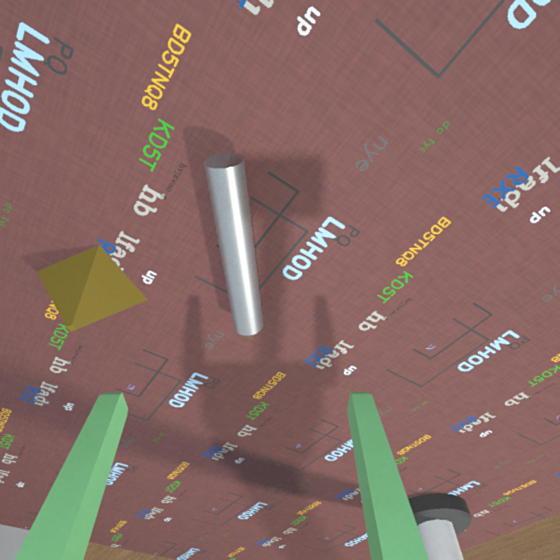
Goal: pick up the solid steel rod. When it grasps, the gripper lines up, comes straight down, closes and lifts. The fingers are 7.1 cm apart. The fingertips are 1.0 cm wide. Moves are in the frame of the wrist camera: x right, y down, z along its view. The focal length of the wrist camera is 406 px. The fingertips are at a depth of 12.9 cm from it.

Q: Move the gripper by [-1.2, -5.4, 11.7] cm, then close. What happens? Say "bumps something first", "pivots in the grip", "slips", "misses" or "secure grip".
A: secure grip
